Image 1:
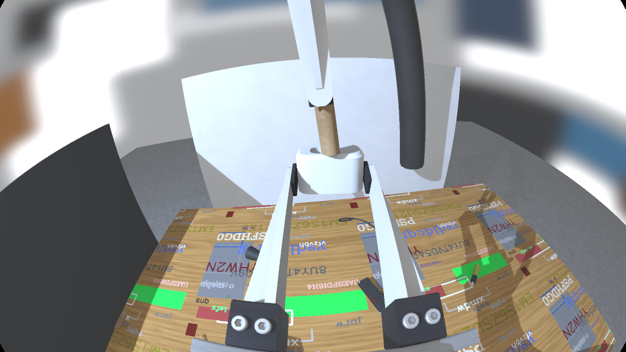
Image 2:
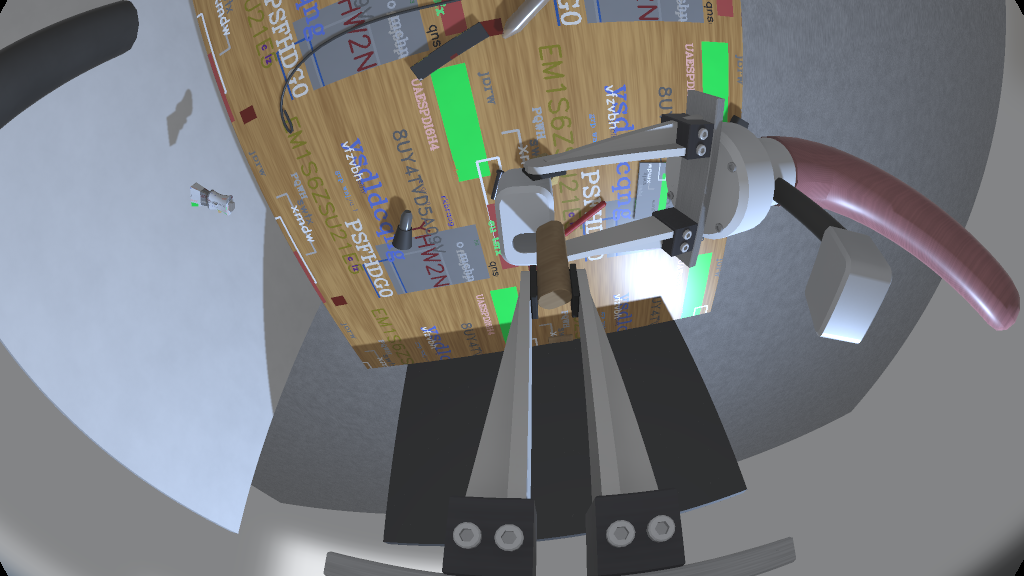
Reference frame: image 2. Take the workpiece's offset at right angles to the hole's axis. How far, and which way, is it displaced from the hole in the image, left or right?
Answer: 8.8 mm right
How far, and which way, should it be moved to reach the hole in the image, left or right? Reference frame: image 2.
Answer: 8.8 mm left
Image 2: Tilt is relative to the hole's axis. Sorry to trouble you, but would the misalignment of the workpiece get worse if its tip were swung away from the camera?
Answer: No
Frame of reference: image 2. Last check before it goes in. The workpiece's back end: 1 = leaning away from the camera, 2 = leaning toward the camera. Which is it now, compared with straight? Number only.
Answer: 1
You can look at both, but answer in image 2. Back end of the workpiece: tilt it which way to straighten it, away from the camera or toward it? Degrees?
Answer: Toward the camera, 6°
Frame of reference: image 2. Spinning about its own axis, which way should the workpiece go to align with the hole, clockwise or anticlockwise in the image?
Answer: It should go clockwise.
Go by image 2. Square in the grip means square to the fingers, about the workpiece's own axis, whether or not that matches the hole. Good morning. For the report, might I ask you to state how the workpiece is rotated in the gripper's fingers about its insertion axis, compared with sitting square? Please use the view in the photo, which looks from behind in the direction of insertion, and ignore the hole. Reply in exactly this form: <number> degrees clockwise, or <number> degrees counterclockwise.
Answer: 28 degrees counterclockwise
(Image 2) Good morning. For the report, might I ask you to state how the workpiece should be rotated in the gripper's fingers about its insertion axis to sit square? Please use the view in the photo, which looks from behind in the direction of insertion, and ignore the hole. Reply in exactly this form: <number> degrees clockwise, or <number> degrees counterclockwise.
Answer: 28 degrees clockwise
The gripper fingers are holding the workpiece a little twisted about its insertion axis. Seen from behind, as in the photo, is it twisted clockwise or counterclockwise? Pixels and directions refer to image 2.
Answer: Counterclockwise
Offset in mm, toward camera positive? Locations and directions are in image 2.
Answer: 6.3 mm
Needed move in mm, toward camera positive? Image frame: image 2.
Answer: -6.3 mm
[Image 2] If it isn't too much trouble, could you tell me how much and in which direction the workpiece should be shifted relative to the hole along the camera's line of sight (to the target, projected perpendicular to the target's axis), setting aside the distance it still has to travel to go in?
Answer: 6.3 mm away from the camera
